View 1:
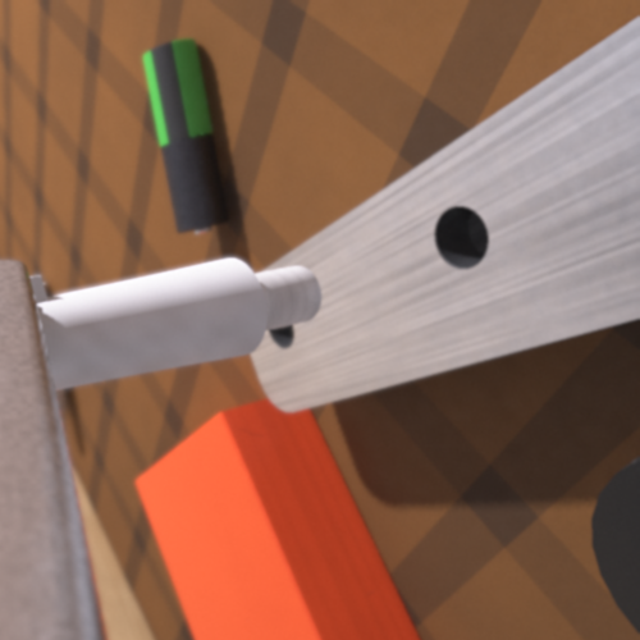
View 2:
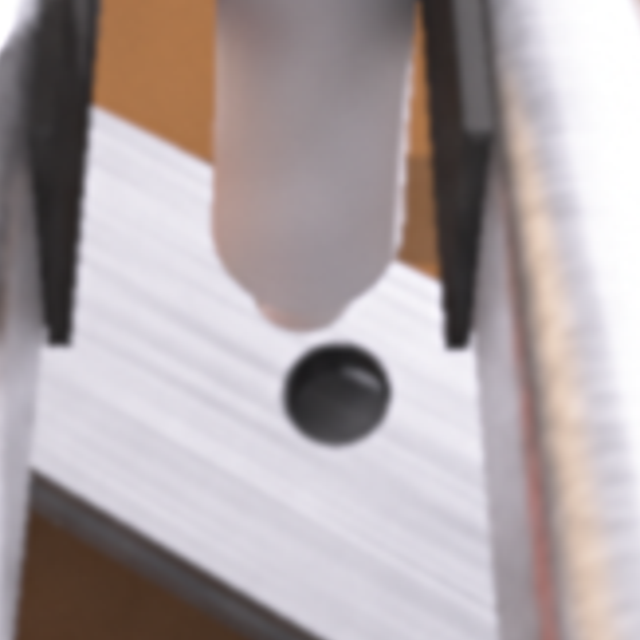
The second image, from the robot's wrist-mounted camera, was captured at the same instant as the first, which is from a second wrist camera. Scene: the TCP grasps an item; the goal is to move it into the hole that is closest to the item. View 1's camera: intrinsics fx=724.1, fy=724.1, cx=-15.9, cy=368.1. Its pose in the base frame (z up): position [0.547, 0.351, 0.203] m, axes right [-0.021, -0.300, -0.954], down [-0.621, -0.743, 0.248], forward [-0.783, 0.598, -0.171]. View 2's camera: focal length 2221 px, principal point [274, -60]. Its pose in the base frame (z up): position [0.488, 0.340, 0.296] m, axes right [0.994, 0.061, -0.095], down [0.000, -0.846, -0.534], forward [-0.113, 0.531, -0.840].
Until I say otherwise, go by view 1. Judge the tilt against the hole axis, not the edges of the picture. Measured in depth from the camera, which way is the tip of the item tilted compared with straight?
Away from the camera

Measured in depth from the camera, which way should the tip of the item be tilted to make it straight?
Toward the camera

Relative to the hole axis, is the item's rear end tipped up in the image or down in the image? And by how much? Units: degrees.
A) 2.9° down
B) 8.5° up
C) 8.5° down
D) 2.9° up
D

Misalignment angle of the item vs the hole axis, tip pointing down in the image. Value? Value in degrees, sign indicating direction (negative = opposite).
2.9

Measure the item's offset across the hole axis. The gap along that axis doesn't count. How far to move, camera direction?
1.1 mm away from the camera.

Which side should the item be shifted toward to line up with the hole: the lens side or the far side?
the far side

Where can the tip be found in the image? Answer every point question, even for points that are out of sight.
[301, 293]

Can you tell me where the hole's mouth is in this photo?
[460, 237]

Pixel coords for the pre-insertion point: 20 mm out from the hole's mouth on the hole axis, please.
[347, 267]

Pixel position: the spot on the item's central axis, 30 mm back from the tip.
[115, 331]

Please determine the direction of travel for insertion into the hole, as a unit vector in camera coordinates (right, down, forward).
[0.95, -0.25, 0.17]

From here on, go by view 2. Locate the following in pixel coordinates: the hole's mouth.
[336, 393]

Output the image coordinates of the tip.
[302, 284]

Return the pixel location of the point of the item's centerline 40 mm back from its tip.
[315, 30]

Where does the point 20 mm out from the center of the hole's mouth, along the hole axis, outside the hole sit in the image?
[318, 302]

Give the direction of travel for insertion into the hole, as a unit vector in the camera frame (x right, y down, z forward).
[0.10, 0.53, 0.84]

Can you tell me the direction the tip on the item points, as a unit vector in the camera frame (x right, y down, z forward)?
[-0.01, 0.52, 0.86]

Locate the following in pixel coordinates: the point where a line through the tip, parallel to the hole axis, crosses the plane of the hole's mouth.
[330, 419]

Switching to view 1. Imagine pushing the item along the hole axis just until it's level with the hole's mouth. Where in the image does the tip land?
[469, 249]

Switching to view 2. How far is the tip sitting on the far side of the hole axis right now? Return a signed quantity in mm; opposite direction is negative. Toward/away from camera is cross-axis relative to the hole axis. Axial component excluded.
-2.2
